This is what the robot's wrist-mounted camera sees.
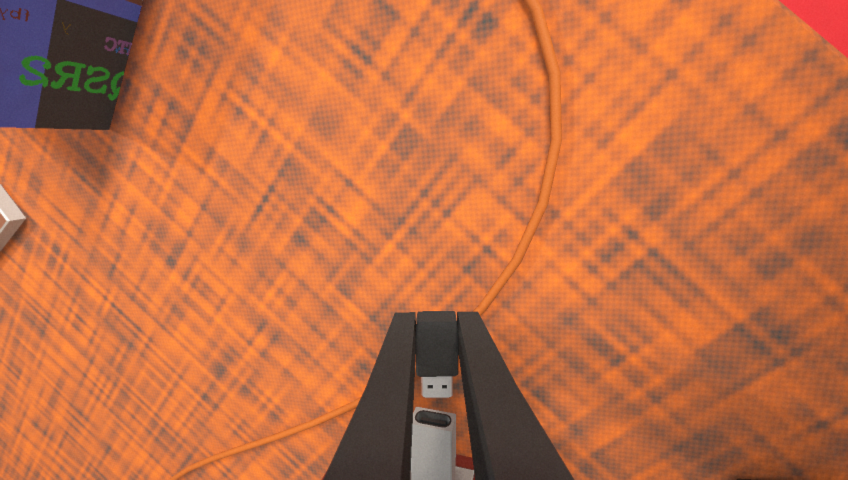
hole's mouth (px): (433, 418)
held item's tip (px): (437, 393)
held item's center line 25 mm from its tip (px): (436, 329)
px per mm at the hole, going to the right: 2.9
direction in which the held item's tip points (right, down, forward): [0.02, 0.97, 0.26]
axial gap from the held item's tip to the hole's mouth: 8.8 mm
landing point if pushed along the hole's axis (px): (437, 414)
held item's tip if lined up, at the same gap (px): (432, 397)
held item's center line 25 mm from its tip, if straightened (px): (436, 329)

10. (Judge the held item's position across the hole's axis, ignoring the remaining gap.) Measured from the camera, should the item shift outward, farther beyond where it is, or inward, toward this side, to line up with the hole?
Inward

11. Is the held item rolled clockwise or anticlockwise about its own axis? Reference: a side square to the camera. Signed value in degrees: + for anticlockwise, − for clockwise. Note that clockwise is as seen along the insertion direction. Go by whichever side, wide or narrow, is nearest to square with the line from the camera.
1

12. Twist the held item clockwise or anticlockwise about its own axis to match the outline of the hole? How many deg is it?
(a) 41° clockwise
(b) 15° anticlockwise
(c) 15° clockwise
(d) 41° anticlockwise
c

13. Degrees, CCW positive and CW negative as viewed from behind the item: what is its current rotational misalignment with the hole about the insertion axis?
15°
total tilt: 0°
